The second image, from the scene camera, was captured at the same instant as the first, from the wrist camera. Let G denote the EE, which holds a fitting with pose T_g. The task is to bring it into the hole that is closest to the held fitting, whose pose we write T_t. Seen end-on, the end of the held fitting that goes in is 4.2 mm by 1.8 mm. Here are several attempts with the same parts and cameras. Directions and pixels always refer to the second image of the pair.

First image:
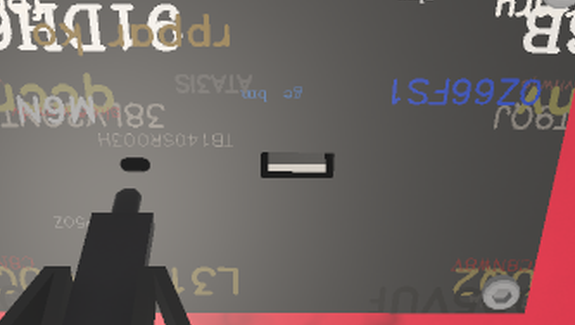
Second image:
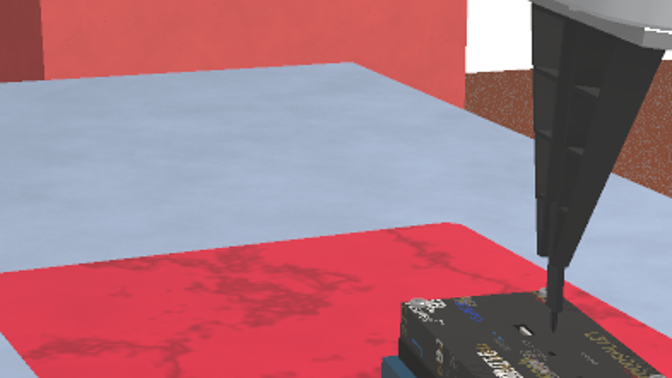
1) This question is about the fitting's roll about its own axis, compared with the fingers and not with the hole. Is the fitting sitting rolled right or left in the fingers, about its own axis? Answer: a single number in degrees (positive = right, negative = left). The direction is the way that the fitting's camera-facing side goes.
0.0
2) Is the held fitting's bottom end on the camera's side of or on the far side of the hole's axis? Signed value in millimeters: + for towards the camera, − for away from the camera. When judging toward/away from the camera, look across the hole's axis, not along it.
0
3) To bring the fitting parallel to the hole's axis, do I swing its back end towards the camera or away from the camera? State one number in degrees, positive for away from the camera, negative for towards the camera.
-0.3
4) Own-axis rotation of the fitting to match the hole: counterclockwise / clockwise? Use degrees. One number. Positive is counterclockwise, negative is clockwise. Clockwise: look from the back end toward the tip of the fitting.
0.0
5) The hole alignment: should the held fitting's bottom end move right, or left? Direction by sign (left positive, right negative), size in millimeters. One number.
0
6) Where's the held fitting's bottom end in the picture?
(552, 331)
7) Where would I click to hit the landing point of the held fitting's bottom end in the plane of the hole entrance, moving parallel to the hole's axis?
(551, 353)

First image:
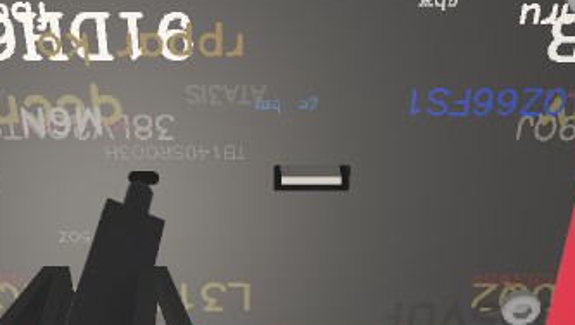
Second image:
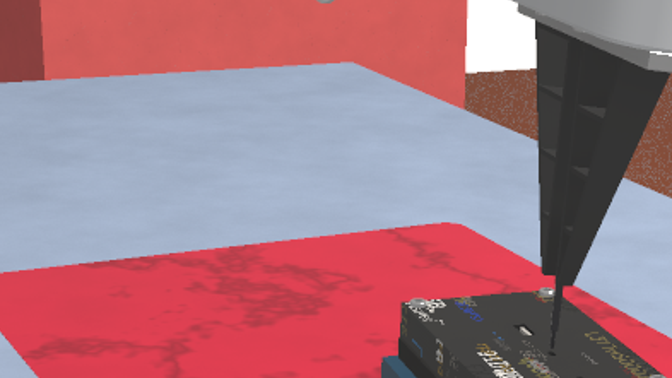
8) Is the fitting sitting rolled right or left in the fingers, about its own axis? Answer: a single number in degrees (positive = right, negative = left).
-23.9
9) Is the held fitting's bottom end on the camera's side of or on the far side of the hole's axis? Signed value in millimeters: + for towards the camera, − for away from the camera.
0
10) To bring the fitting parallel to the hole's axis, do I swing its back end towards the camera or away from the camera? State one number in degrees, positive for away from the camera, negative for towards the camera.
2.1
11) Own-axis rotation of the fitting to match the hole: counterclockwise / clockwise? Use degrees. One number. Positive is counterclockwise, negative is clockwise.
23.9
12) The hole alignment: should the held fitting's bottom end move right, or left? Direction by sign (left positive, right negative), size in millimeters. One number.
0
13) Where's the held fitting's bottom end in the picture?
(551, 348)
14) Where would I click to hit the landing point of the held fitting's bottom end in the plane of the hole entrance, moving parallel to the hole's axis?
(551, 353)

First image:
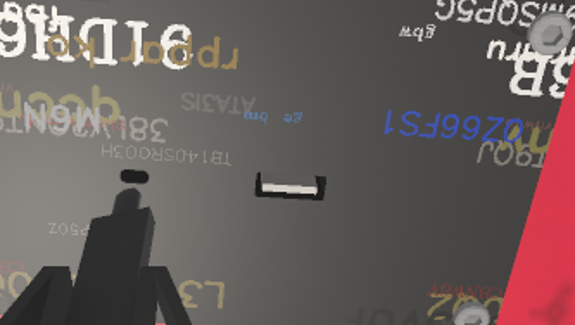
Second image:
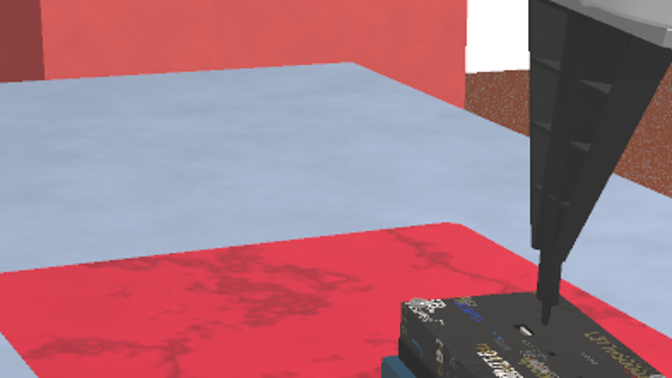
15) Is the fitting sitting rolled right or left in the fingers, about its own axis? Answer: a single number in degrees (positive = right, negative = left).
13.5
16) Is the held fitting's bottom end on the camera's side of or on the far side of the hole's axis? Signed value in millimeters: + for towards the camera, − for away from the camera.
1
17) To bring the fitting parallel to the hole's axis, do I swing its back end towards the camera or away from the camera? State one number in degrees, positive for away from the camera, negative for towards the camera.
1.0
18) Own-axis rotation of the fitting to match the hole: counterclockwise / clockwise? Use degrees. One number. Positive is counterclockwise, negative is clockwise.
-18.5
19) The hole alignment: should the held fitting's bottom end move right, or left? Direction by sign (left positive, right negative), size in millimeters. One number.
-3
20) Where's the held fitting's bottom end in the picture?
(544, 324)
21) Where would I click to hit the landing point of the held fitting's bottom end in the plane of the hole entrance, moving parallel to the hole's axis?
(543, 354)

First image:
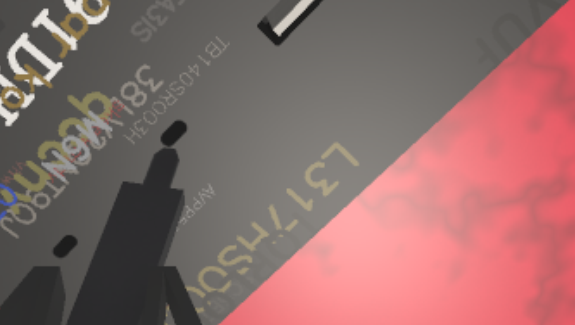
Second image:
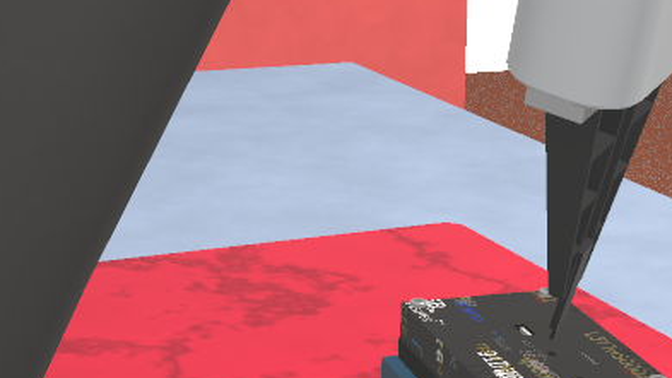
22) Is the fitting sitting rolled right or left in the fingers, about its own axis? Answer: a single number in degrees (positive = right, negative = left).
1.0
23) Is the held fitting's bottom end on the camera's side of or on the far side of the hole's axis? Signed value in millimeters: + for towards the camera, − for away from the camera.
1
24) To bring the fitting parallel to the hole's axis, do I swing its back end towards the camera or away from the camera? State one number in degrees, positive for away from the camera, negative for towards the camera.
25.8
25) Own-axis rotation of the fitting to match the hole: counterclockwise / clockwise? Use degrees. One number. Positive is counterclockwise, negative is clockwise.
44.6
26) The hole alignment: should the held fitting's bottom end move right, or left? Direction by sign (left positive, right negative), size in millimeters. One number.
0
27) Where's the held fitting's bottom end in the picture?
(551, 338)
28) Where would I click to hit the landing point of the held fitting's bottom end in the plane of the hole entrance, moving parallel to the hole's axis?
(550, 354)
